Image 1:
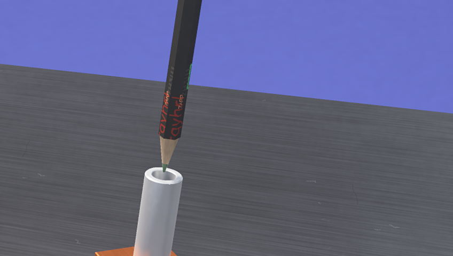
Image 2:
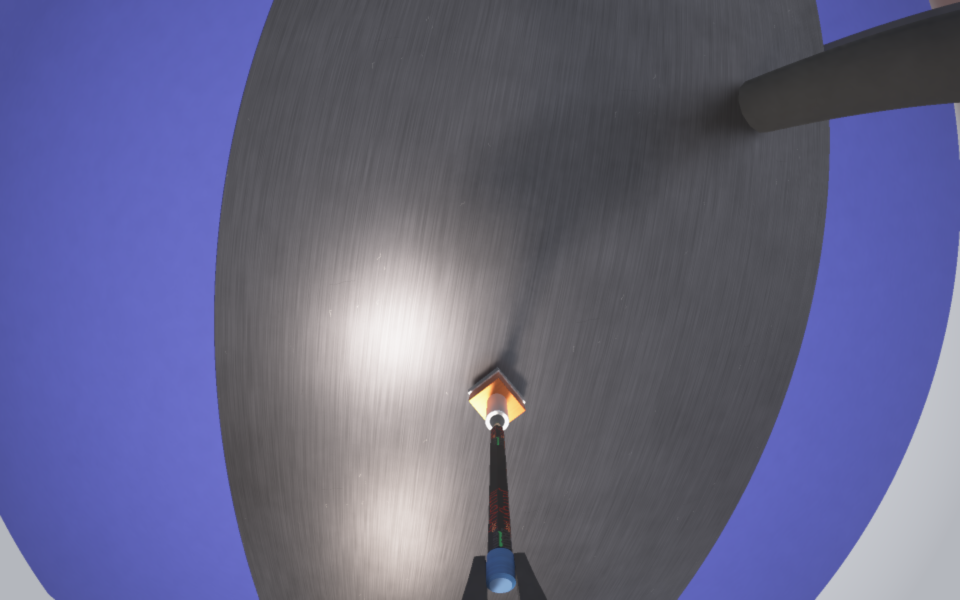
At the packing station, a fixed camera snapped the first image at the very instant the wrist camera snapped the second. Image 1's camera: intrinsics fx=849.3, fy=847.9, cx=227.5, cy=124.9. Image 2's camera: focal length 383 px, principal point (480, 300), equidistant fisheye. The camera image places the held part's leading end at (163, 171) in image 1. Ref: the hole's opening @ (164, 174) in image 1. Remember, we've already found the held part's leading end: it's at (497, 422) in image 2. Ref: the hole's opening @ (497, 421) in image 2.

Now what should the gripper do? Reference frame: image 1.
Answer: It's lined up and straight, so slide it straight in.
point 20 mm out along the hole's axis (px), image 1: (171, 123)
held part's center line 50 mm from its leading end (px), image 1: (184, 38)
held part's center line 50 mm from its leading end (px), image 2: (498, 459)
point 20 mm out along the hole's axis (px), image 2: (497, 434)
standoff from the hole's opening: 1.1 mm
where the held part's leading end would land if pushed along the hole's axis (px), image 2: (497, 422)
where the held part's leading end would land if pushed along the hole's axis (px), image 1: (163, 174)
